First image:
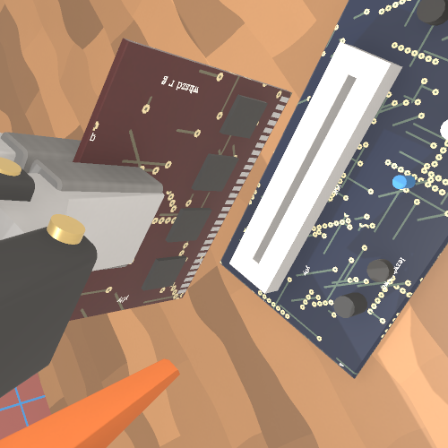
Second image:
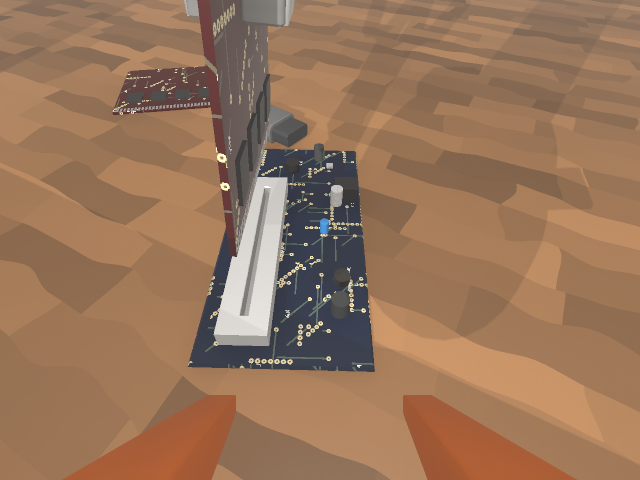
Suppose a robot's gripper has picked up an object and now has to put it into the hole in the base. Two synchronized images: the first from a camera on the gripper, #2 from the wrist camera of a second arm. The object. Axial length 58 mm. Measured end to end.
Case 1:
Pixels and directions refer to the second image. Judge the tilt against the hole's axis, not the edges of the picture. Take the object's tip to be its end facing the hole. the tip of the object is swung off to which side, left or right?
left
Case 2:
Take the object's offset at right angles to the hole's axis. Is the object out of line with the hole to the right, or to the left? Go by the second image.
right
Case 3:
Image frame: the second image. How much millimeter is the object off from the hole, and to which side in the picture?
1.9 mm to the right
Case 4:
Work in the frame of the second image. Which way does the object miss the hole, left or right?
right
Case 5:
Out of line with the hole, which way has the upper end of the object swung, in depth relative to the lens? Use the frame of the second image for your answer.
Away from the lens
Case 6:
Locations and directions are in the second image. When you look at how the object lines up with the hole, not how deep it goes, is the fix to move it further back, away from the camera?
Yes
